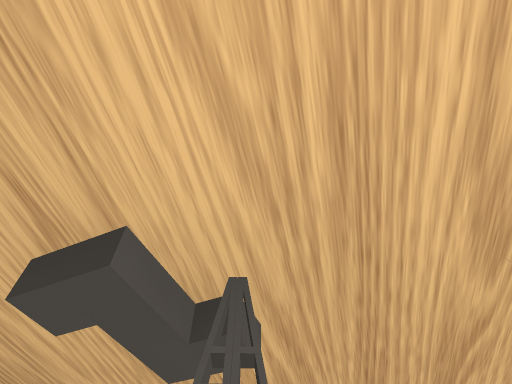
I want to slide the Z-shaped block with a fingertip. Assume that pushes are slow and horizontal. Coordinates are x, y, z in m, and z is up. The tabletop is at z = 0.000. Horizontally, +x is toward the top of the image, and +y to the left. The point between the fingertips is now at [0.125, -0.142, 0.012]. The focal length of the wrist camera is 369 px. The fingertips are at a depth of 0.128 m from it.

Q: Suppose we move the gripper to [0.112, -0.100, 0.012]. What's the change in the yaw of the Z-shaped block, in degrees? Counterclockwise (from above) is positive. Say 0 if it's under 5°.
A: 22
